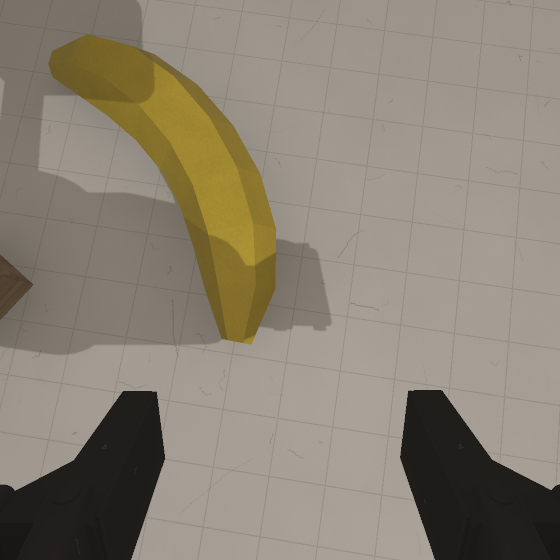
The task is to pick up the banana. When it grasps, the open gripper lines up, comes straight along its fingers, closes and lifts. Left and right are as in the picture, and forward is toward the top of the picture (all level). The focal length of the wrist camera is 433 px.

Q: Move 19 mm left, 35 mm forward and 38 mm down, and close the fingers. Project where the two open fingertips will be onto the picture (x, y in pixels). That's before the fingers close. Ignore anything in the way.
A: (141, 301) and (315, 301)

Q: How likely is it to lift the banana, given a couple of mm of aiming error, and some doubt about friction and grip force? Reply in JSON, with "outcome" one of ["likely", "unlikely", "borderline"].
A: {"outcome": "unlikely"}
